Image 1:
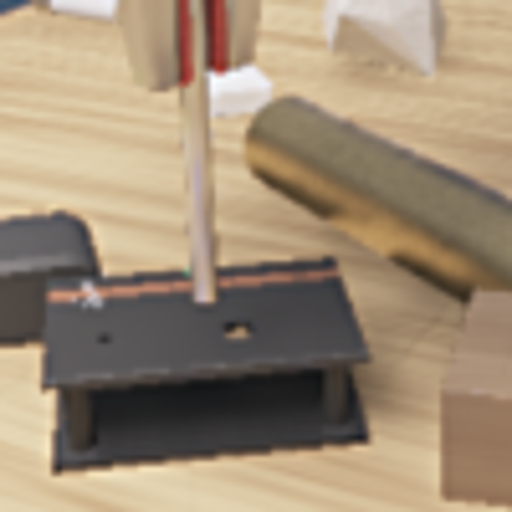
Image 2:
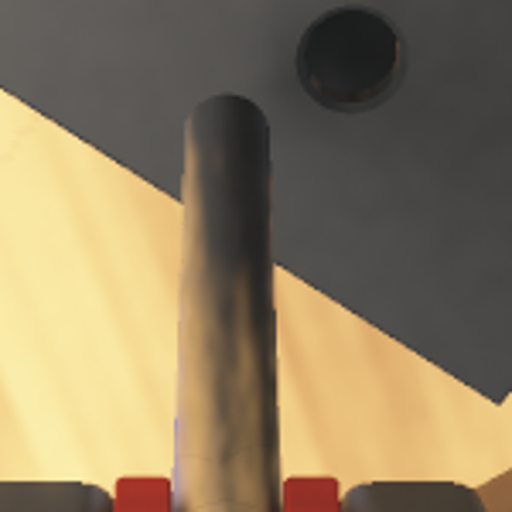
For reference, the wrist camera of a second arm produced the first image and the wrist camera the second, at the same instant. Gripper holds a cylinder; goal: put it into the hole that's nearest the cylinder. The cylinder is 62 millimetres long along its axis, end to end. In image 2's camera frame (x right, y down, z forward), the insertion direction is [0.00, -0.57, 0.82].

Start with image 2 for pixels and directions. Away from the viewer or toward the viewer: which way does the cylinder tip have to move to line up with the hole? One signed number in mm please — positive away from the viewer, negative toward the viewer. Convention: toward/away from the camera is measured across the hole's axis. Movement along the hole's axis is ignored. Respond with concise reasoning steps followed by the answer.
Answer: Image 2: tip at (227, 129), hole at (352, 60)
Image 1: tip at (205, 299), hole at (238, 327)
Let g be the gap along the axis, d the offset away from image 2's camera, and s the offset to the right in image 2
s ≈ -7.4 mm
In image 2 it looks 2.8 mm out along the axis: 0.36 g + 0.93 d + 0.07 s = 2.8
In image 1 it looks 5.1 mm out along the axis: 0.89 g - 0.34 d + 0.31 s = 5.1
Solving: g = 8.4 mm, d = 0.3 mm
Final answer: -0.3
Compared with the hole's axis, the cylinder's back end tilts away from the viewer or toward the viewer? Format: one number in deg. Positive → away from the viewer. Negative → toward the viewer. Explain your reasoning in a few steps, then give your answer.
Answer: If it were straight, the cylinder would be seen about 22° from end-on
It's seen about 24° from end-on
Its back end leans 24 - 22 = 2° away from the viewer, so its tip points toward the viewer
Final answer: 2
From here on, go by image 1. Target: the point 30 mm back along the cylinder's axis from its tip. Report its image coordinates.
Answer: (196, 135)
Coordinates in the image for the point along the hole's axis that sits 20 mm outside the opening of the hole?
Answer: (232, 224)
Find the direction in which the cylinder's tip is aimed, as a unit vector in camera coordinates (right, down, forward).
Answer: [0.01, 0.90, 0.44]
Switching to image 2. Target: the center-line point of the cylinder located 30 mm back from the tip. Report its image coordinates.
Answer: (227, 397)
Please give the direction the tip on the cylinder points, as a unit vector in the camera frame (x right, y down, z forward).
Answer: [0.00, -0.59, 0.81]
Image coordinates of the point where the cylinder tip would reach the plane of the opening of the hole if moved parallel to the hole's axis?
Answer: (227, 74)
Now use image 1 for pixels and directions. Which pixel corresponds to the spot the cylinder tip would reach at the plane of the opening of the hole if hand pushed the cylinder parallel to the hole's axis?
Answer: (208, 343)
